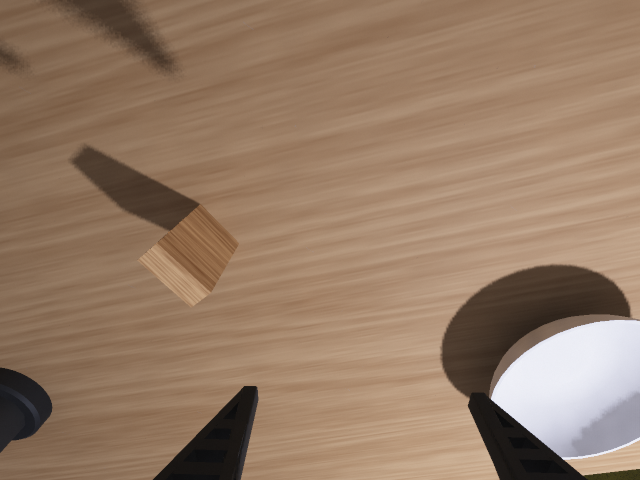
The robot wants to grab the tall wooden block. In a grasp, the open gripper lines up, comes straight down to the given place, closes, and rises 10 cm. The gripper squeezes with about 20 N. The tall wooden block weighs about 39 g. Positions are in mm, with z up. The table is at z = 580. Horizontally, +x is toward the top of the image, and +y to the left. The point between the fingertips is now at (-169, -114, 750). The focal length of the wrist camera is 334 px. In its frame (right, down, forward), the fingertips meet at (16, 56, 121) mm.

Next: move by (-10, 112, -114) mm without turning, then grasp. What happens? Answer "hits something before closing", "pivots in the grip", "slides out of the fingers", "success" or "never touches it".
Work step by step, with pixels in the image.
Open fingertips: (129, 264) and (238, 266)
Their height above the table: 56 mm
Way in: clear.
The fingers overlap it by 20 mm from their tips.
Width at the pads: 30 mm
Once gripped, the pads press on it about 5° from head-on.
Weight: about 39 g
Center of mass: (196, 250), 4 mm horizontally from the middle of where it's gripped
The pads can hold that.
Answer: success
